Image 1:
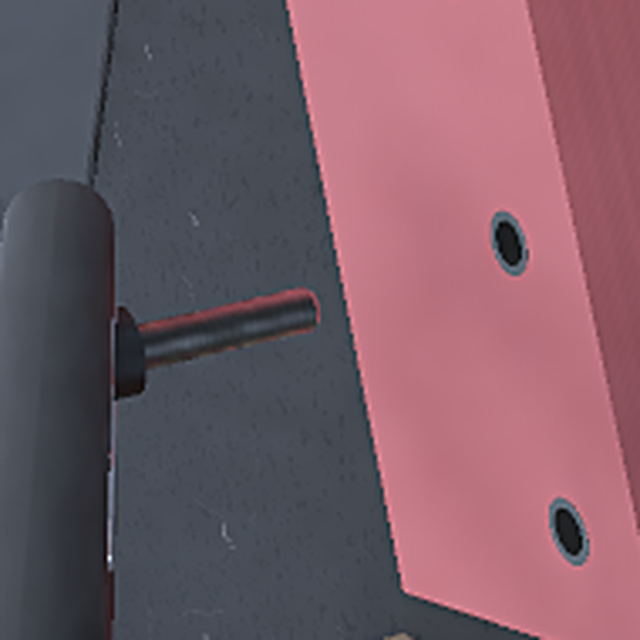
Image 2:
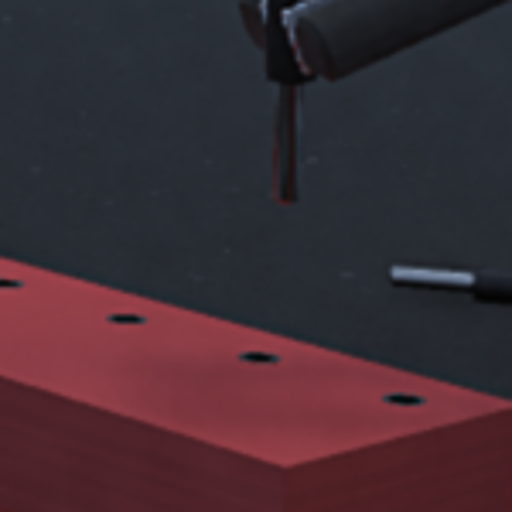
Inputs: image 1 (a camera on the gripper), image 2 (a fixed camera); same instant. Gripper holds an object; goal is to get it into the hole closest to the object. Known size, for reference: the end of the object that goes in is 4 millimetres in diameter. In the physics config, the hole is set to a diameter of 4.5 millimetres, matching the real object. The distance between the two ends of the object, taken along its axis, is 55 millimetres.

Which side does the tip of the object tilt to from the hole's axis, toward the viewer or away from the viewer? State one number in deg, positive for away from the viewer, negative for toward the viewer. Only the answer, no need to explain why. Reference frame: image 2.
0
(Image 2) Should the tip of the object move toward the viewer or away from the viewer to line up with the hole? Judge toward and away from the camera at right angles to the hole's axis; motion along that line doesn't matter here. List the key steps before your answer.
Image 2: tip at (285, 202), hole at (259, 357)
Image 1: tip at (312, 307), hole at (508, 243)
Let g be the gap along the axis, d the offset away from image 2's camera, and s the offset to the right in image 2
s ≈ 2.5 mm
In image 2 it looks 22.5 mm out along the axis: 0.97 g + 0.25 d = 22.5
In image 1 it looks 18.5 mm out along the axis: 0.86 g - 0.42 d - 0.3 s = 18.5
Solving: g = 22.9 mm, d = 1.1 mm
Answer: Toward
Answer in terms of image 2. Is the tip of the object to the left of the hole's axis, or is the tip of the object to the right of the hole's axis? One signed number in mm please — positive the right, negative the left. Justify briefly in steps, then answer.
Tip at (285, 202), hole at (259, 357)
Gap along the axis ≈ 23.0 mm
Pushed straight in, it lands at (276, 357)
Its miss has a component of 17.0 px to the right
Scale that way ≈ 6.91 px/mm
Offset = 17.0 / 6.91 = 2.5 mm
Answer: 2.5
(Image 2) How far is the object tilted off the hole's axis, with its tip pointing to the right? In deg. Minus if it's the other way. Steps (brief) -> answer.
Tip at (285, 202)
20 mm back along its center line: (291, 64)
If it were straight, that would be at (293, 64)
The difference has a component of 2.7 px to the left
At about 7.0 px/mm, that's 2.7 / 7.0 = 0.4 mm
Its rear end leans asin(0.4 / 20) = 1° that way, so its tip points to the right
Answer: 1
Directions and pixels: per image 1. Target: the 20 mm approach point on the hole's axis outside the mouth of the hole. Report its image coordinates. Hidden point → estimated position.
(326, 287)
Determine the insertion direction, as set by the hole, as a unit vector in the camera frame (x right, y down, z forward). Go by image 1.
[0.91, -0.13, 0.39]
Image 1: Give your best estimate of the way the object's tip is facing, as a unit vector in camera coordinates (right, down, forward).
[0.92, -0.13, 0.37]
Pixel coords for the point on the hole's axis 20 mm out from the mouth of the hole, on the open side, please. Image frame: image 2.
(267, 222)
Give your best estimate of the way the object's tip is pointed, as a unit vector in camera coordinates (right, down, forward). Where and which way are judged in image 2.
[-0.04, 0.99, 0.15]
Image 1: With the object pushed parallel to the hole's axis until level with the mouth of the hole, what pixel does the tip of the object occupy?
(524, 255)
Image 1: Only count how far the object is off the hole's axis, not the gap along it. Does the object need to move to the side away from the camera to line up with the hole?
Yes
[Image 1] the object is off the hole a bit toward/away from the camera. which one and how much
toward, 2.2 mm
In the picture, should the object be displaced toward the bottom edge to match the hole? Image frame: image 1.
No
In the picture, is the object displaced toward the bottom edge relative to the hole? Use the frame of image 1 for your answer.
Yes
